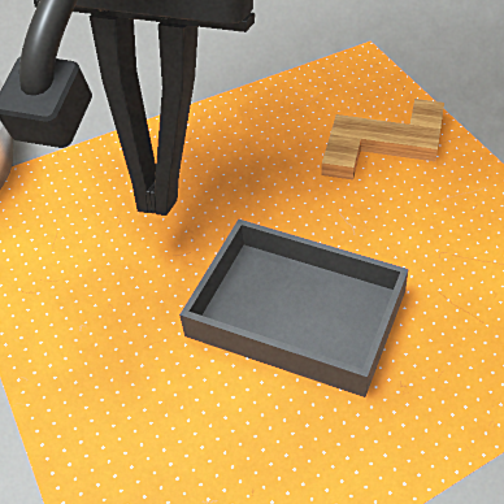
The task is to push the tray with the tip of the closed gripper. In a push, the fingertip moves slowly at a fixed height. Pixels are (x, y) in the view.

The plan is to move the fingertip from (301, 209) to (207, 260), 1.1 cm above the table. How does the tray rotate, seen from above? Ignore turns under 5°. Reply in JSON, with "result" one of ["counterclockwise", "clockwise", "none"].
{"result": "counterclockwise"}
